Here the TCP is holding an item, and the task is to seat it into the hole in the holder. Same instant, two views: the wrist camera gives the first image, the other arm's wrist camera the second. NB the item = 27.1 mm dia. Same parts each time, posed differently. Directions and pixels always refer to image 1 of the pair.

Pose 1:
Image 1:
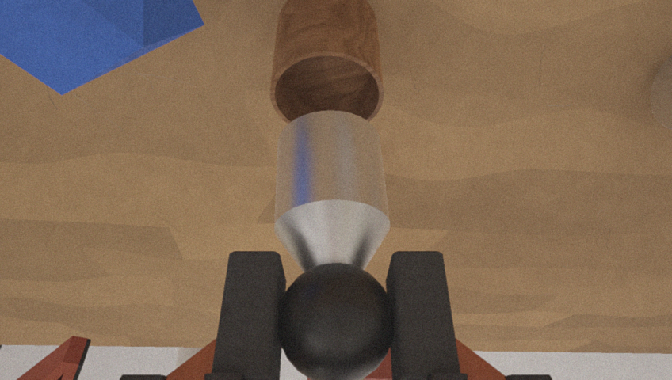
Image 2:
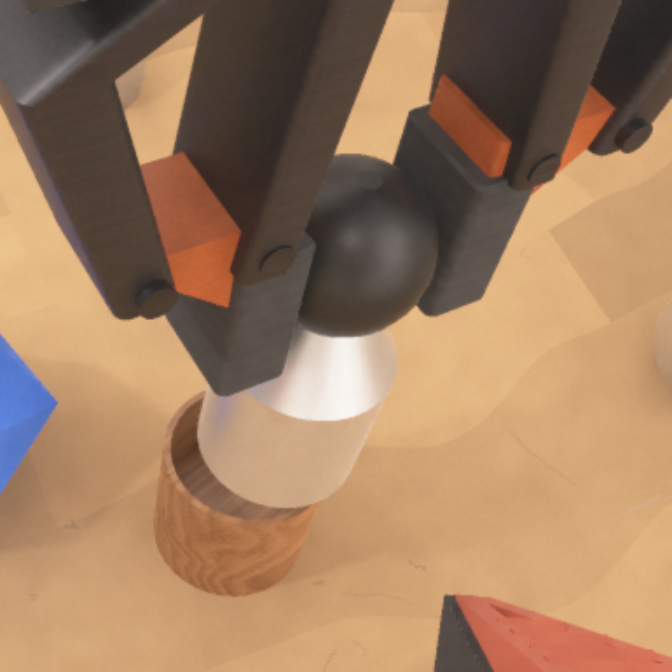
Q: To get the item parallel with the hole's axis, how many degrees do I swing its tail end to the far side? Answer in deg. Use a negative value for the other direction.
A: -1
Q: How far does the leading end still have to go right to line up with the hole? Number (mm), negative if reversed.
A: -1
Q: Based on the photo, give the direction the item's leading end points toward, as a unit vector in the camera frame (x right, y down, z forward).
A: [-0.04, -0.84, 0.54]
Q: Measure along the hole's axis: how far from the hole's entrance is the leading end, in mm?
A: 11 mm

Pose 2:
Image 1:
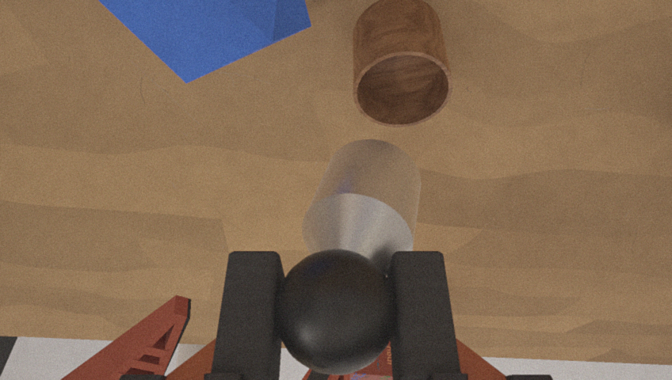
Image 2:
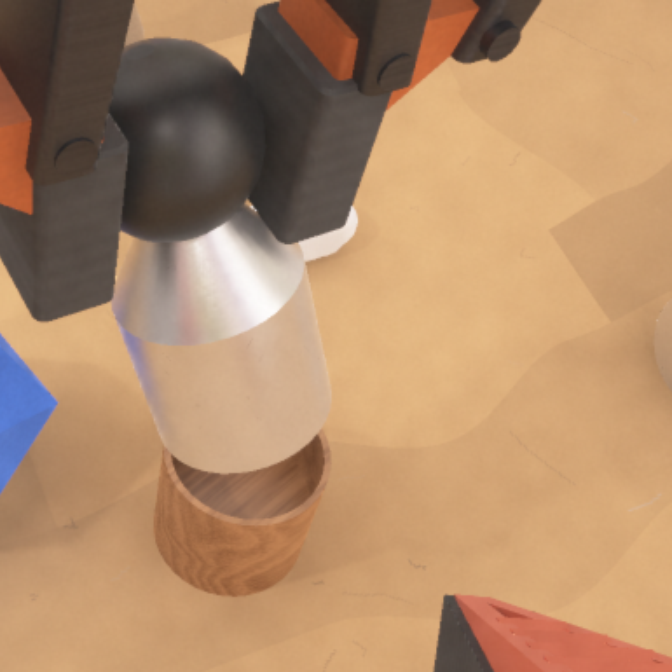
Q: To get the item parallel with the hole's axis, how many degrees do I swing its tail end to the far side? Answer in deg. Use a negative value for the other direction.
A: 19
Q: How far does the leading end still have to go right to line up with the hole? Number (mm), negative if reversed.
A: 10
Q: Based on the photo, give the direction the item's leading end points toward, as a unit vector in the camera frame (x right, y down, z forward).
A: [0.23, -0.57, 0.79]
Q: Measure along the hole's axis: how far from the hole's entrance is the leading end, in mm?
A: 29 mm

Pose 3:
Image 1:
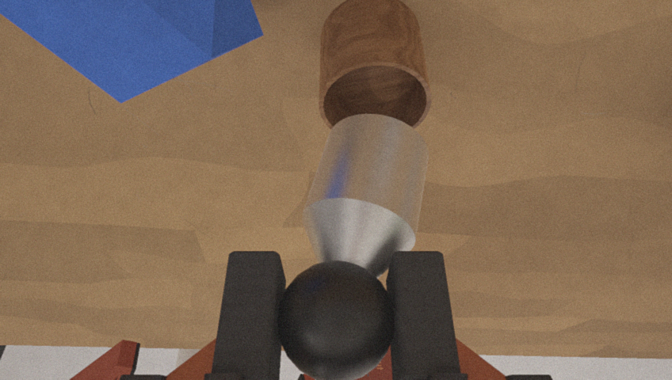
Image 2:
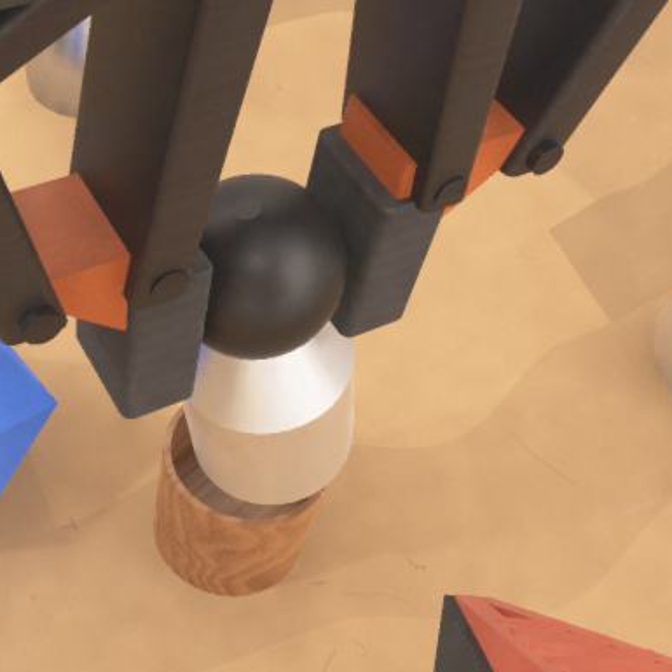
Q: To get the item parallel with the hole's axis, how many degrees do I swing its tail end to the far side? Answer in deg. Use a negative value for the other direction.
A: 2
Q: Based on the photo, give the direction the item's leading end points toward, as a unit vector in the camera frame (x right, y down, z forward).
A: [0.24, -0.80, 0.55]
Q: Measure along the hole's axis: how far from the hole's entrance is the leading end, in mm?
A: 12 mm

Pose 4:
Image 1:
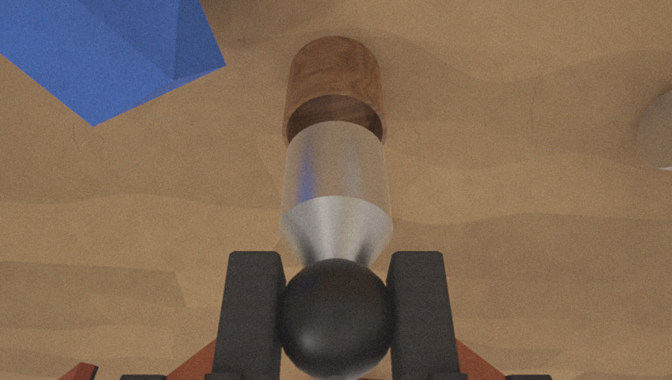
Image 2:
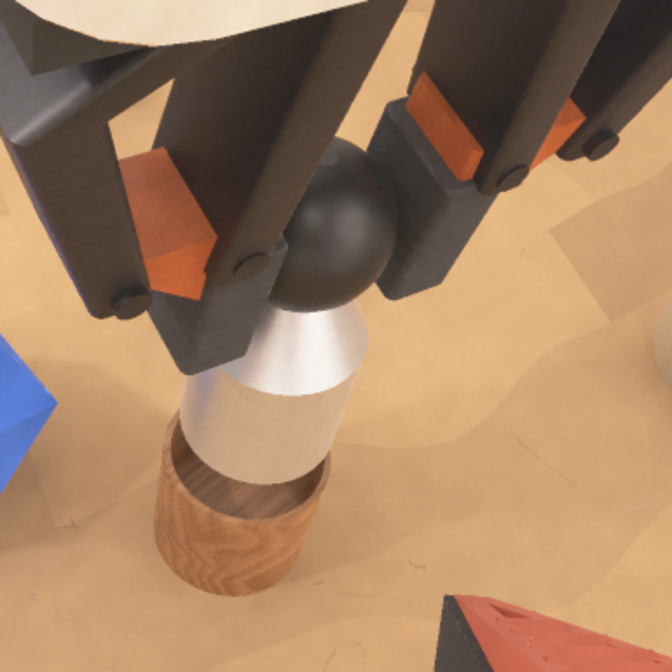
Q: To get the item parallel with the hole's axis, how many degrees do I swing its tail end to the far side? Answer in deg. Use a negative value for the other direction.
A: 0
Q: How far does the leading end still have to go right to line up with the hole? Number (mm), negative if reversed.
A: 0
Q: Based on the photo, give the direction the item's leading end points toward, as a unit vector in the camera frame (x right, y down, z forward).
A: [0.00, -0.74, 0.67]
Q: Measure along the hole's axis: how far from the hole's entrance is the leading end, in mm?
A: 10 mm

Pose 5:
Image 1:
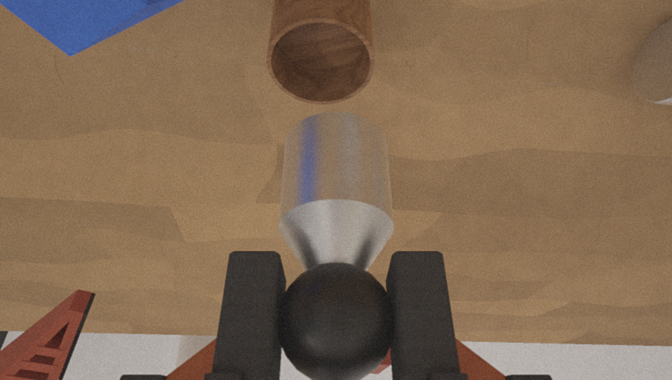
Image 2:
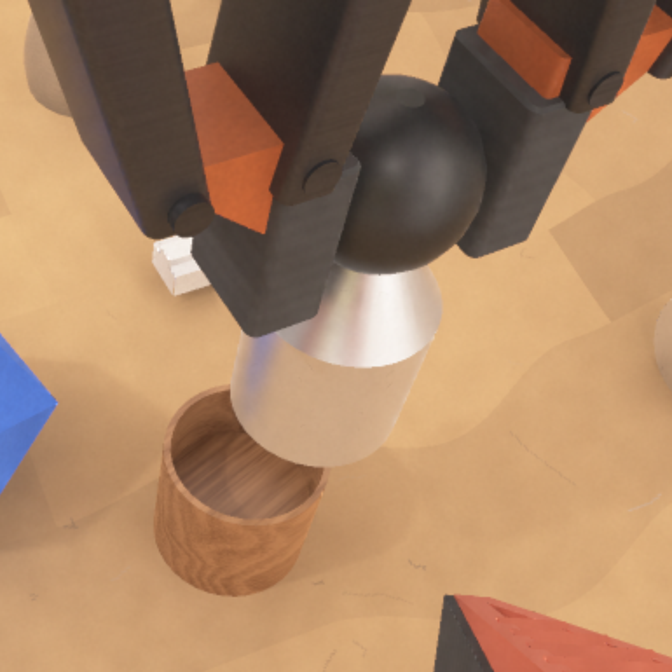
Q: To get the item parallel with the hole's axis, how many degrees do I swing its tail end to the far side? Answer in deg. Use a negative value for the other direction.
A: 0
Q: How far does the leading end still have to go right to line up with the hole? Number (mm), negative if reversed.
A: -4
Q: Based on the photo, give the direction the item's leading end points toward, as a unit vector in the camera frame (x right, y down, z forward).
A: [0.00, -0.83, 0.56]
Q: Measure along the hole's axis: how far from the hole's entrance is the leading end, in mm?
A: 24 mm

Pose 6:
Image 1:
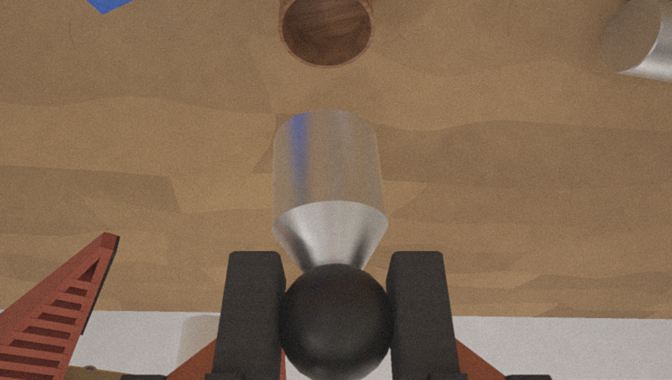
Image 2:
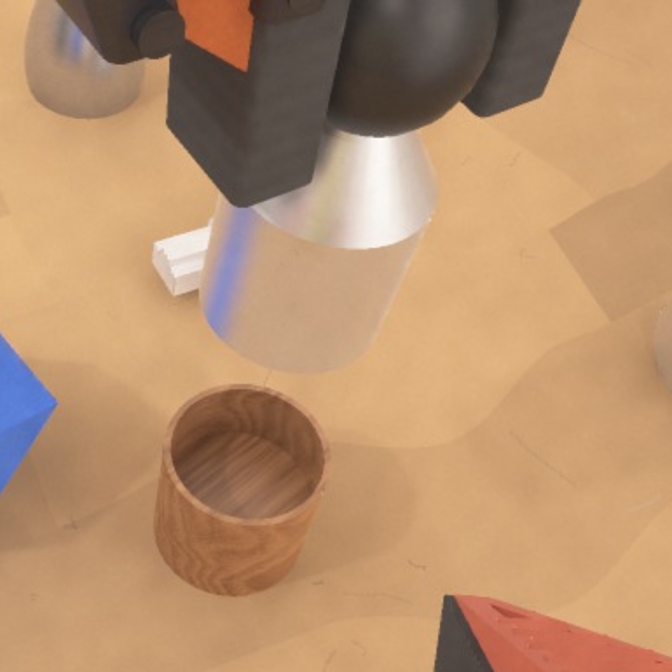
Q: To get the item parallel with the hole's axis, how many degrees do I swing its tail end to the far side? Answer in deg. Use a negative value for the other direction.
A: -2
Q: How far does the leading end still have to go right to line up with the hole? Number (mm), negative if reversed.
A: 1
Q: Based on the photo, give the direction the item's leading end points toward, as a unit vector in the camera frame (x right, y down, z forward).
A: [-0.06, -0.85, 0.52]
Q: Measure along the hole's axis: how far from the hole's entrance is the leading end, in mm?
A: 44 mm
